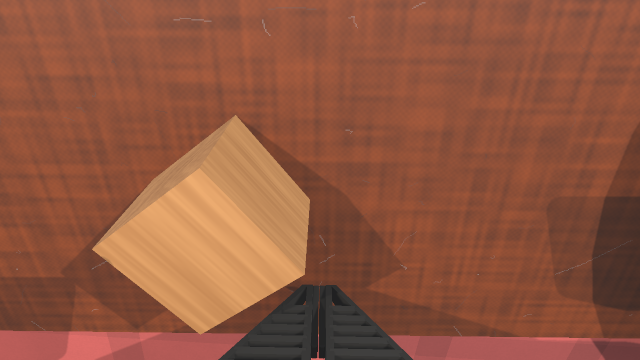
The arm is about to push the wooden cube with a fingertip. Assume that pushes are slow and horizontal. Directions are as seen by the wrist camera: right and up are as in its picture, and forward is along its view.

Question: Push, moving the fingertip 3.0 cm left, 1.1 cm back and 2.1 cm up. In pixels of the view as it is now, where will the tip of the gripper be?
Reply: (217, 229)

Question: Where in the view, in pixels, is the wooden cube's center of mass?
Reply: (218, 220)

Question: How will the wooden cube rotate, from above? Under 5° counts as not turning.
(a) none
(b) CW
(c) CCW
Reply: b
